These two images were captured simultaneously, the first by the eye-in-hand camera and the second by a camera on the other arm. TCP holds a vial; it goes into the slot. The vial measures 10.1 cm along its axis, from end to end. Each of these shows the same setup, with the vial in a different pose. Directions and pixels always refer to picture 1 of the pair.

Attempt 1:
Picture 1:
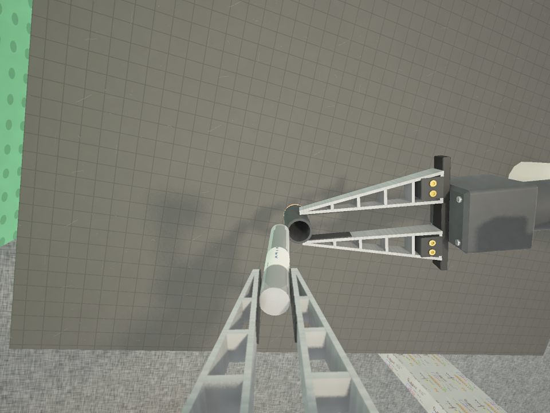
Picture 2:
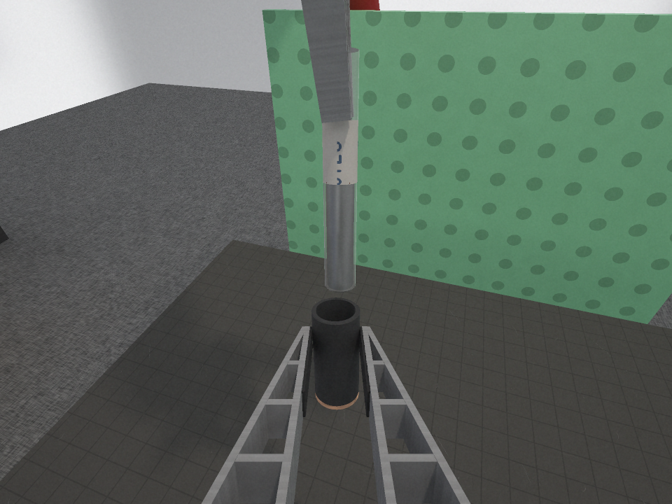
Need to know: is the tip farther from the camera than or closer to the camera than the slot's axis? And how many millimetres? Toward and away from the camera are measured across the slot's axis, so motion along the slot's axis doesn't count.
Closer, 3.3 mm
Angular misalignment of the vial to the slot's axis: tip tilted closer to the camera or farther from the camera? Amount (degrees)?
Farther, 1°
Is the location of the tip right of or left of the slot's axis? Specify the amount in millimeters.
Left, 15.7 mm
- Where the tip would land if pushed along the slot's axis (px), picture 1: [279, 230]

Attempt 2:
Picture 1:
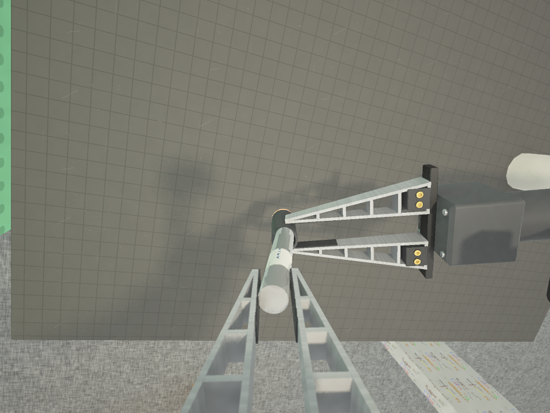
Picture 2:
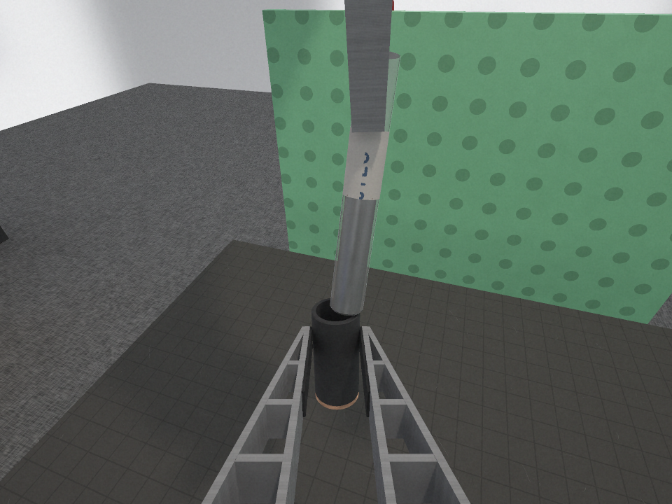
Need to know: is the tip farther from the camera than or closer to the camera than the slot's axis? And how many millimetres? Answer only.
Closer, 4.8 mm
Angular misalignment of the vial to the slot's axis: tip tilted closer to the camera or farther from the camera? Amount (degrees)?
Farther, 7°
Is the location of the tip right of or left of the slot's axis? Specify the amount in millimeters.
Right, 0.4 mm
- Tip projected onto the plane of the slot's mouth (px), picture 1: [284, 235]

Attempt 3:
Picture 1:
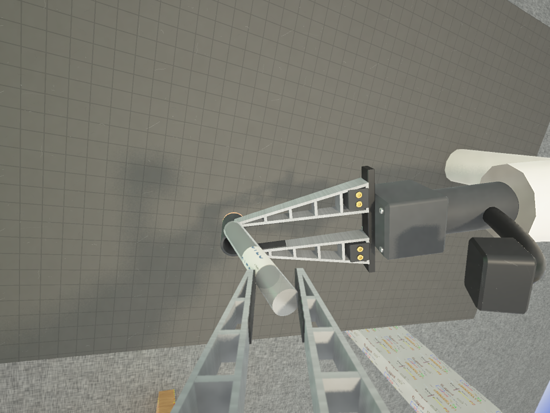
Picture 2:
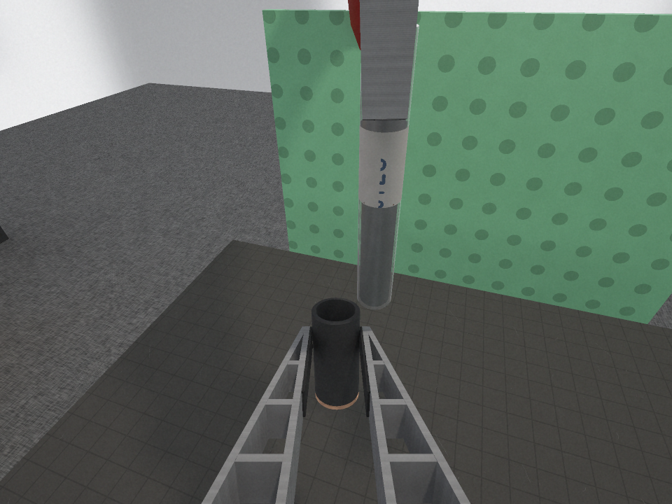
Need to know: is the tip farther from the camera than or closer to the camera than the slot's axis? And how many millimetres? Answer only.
Closer, 16.8 mm
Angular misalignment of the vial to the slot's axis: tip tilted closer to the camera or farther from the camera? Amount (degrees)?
Farther, 2°
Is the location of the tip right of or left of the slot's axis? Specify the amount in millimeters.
Left, 0.9 mm
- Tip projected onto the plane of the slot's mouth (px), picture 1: [232, 225]

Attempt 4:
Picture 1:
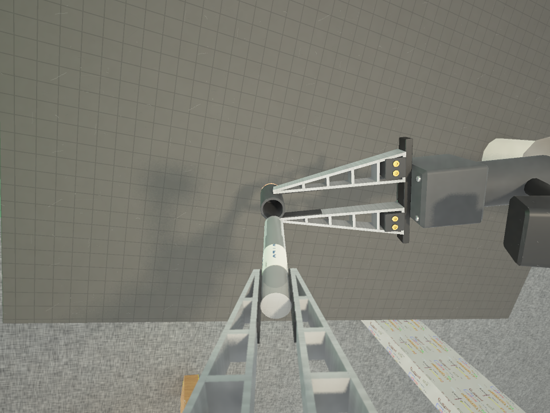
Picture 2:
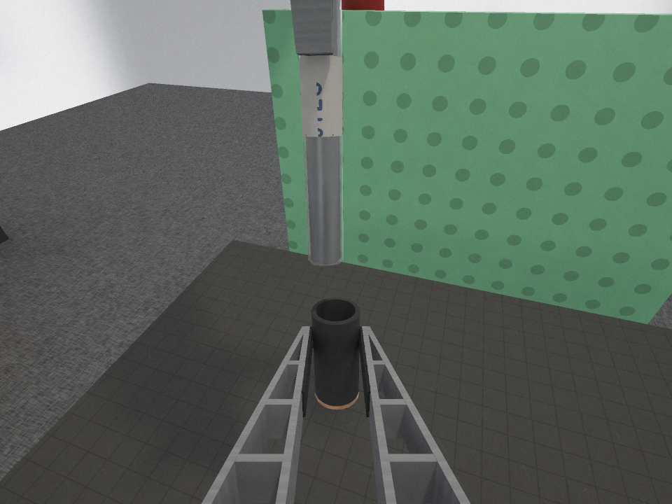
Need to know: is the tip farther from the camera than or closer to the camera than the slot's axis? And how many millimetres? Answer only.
Farther, 3.8 mm
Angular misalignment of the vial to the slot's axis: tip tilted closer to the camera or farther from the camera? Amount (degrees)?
0°
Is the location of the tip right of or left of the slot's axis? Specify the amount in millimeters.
Left, 0.6 mm
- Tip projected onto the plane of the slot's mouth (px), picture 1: [272, 213]

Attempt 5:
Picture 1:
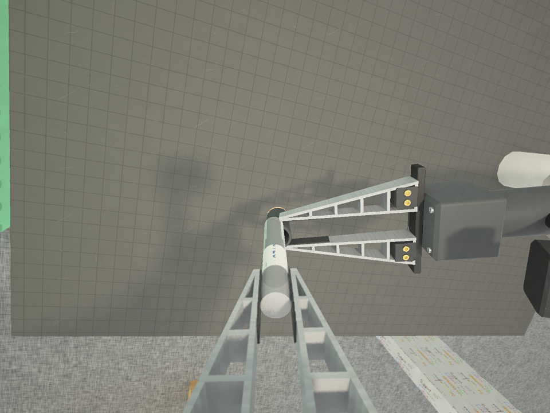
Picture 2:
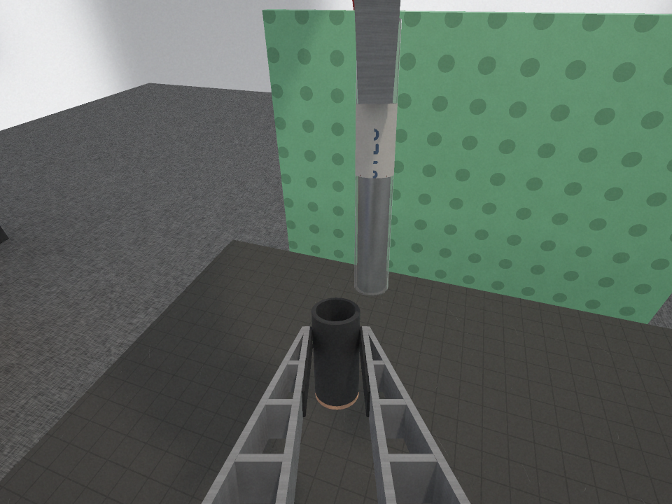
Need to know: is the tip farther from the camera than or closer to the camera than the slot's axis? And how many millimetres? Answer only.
Closer, 15.6 mm
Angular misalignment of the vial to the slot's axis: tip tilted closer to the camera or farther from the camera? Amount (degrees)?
0°
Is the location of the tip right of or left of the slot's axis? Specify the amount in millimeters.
Left, 3.6 mm
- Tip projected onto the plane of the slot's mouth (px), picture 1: [273, 220]
